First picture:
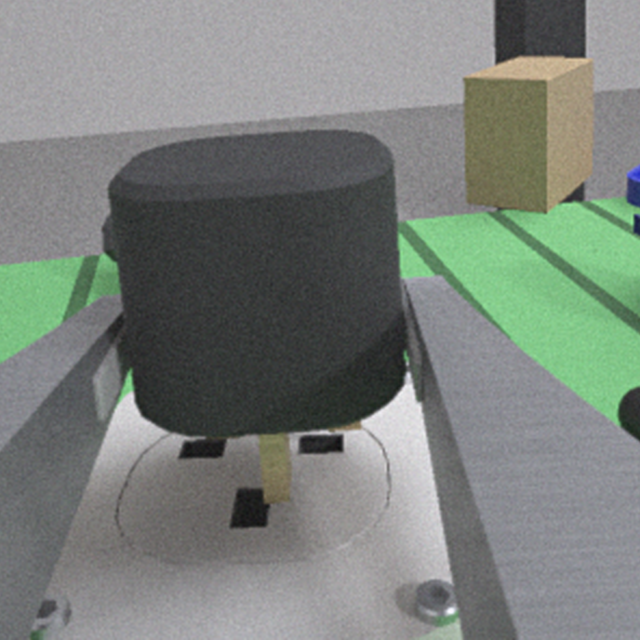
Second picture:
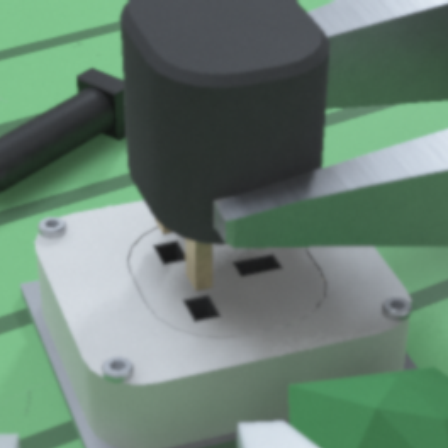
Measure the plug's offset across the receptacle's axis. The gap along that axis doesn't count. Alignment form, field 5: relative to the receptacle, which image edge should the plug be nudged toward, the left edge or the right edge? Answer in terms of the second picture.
Right edge
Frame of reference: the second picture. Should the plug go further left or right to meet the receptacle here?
right
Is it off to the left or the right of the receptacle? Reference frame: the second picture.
left
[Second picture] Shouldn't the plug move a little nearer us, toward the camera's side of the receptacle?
Yes
